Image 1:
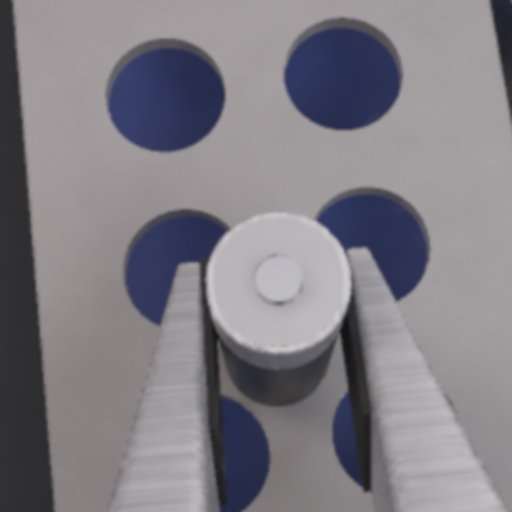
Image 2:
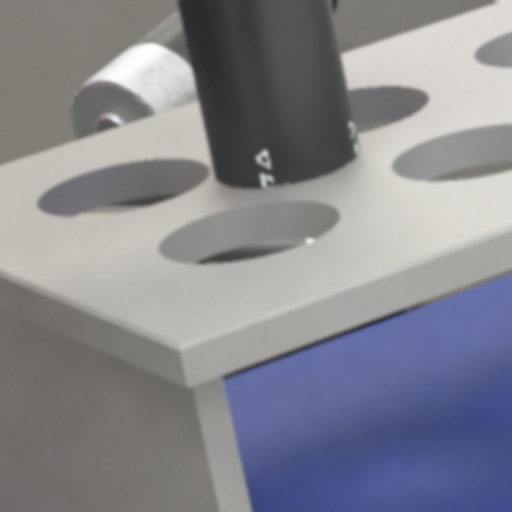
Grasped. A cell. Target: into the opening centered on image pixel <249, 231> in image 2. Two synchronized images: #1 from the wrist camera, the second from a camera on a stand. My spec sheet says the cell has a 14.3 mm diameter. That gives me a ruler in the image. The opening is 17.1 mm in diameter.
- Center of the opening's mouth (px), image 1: (395, 432)
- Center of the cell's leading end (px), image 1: (277, 353)
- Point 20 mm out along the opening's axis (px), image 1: (411, 418)
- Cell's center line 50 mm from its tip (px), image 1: (278, 281)
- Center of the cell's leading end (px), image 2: (288, 166)
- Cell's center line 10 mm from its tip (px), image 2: (267, 67)
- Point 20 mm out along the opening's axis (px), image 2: (205, 23)
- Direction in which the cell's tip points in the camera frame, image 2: [0.15, 0.91, 0.38]
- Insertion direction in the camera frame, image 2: [0.15, 0.91, 0.38]
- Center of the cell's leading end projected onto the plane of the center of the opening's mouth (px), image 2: (288, 167)
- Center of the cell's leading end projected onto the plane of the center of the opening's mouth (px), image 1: (277, 353)

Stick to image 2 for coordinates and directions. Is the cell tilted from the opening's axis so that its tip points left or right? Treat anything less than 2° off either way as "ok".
ok

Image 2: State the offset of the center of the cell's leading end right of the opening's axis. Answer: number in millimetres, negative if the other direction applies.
4.8

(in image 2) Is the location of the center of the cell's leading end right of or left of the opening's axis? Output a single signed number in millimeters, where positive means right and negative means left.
4.8

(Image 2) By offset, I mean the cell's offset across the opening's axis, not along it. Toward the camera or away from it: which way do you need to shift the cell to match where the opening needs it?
Toward

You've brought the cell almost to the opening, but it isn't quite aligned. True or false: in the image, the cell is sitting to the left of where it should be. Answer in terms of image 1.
True
